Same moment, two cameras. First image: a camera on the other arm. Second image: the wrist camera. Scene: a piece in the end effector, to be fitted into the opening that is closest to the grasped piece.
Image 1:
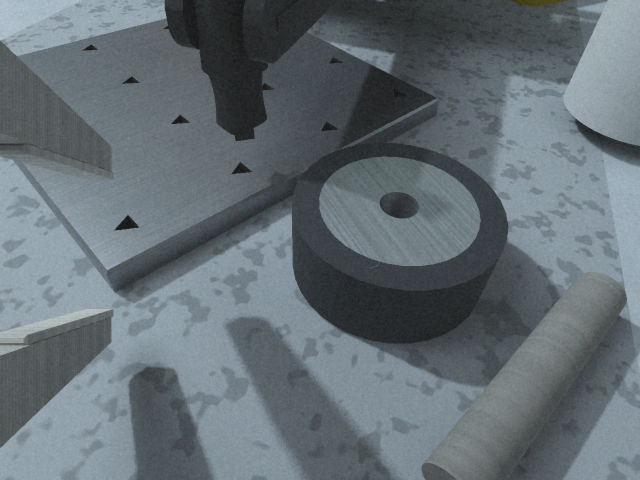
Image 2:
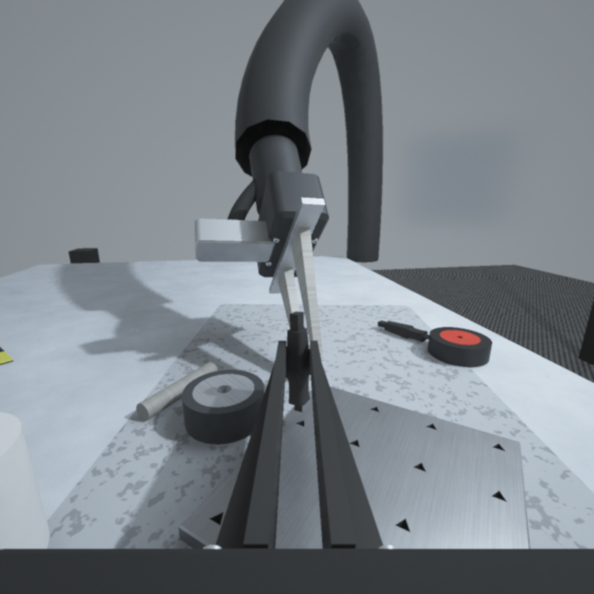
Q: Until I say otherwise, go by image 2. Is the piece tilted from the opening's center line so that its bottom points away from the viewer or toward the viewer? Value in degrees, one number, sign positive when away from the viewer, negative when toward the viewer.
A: -6.3
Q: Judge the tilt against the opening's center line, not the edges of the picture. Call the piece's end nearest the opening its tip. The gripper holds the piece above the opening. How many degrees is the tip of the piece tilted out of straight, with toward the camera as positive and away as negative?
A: +6.3°
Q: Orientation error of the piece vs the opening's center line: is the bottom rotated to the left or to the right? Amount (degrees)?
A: right, 1.8 degrees
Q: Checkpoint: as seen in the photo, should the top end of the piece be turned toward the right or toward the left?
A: right
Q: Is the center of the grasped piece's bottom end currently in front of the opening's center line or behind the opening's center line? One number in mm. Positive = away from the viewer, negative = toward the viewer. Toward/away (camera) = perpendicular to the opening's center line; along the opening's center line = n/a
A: -2.0
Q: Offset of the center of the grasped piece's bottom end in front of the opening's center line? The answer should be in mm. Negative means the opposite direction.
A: 2.0
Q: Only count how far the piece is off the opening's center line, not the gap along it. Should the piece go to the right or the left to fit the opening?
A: It should go to the right.
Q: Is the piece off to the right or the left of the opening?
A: It's off to the left.
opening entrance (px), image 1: (241, 169)
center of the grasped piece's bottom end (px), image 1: (244, 136)
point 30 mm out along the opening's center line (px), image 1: (230, 71)
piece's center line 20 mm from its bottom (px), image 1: (235, 72)
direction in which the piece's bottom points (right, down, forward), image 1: [-0.05, 0.59, 0.80]
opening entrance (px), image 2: (301, 423)
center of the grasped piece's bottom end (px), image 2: (299, 410)
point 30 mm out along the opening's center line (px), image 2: (301, 378)
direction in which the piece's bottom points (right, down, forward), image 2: [0.03, 0.98, 0.17]
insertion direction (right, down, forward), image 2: [0.00, 0.96, 0.28]
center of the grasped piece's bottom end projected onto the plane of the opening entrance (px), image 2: (299, 425)
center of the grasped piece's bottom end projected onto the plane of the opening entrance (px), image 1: (247, 166)
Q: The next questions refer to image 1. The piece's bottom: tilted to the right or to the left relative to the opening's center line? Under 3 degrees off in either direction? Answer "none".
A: none
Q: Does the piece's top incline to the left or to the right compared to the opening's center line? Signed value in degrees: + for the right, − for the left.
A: -1.4
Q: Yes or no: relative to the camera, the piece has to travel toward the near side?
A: Yes
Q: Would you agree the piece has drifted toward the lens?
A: No
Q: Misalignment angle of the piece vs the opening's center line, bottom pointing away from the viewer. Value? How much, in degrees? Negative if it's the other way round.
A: 6.4
